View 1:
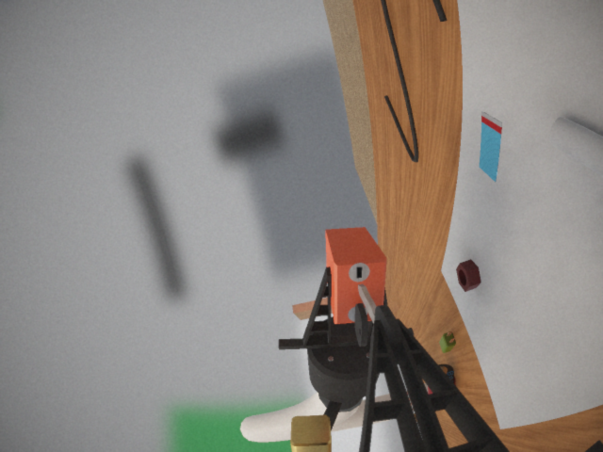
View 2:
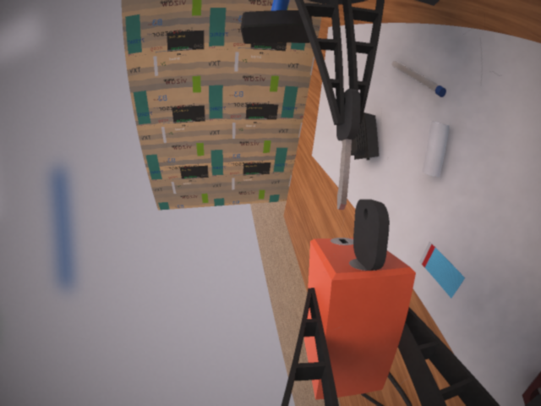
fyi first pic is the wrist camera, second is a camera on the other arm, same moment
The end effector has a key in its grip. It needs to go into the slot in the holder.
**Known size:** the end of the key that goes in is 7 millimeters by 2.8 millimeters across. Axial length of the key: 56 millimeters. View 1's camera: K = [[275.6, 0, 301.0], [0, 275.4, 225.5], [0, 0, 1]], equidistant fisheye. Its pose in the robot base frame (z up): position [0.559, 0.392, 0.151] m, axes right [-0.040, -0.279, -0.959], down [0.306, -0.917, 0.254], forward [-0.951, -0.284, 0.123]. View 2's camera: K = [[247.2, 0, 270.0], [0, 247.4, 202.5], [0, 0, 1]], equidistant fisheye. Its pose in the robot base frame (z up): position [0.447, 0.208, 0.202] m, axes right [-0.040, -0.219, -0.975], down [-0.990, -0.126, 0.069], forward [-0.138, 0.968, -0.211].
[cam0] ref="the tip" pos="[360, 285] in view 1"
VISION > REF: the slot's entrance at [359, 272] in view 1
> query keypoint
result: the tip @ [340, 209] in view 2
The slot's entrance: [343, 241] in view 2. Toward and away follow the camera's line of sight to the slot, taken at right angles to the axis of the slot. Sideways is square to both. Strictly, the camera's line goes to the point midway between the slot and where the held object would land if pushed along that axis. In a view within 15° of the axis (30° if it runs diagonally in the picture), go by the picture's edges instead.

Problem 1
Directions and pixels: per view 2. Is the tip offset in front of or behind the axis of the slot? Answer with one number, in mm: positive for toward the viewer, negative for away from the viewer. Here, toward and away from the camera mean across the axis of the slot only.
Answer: 0.9
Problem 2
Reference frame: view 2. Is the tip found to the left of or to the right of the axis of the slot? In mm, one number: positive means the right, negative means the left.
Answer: -2.2
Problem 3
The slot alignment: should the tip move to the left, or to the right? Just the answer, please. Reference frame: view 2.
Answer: Right
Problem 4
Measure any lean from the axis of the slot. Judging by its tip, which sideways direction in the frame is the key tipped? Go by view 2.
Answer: Left
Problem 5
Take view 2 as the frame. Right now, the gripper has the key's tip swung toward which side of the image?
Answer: Left
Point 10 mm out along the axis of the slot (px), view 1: [362, 280]
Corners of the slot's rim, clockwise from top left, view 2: [338, 239], [344, 239], [348, 243], [342, 243]
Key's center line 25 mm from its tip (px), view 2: [345, 156]
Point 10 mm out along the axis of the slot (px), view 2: [344, 221]
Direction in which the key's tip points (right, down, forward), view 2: [-0.07, 0.99, 0.13]
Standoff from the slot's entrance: 15.8 mm
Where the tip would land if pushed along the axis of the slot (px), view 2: [338, 241]
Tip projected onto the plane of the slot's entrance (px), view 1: [355, 273]
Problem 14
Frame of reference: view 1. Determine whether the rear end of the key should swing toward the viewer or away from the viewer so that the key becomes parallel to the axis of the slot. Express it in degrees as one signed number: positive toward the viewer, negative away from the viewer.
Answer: 2
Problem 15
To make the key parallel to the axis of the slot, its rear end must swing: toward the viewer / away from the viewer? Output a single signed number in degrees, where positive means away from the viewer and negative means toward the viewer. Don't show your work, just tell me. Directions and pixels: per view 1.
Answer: -2
